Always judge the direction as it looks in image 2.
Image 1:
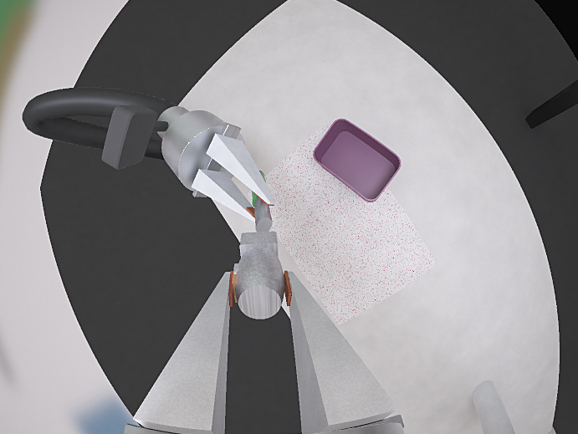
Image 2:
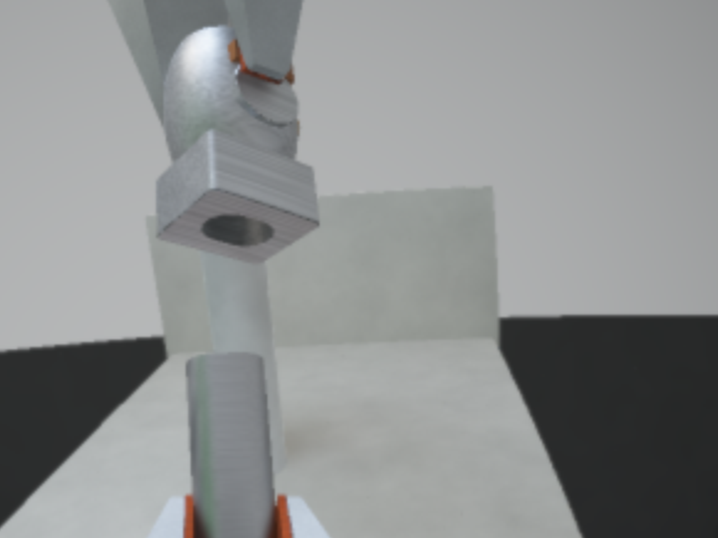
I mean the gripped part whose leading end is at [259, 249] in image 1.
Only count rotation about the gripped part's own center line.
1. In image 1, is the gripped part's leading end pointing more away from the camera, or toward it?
Away
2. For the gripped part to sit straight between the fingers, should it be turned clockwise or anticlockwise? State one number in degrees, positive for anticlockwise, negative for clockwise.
4
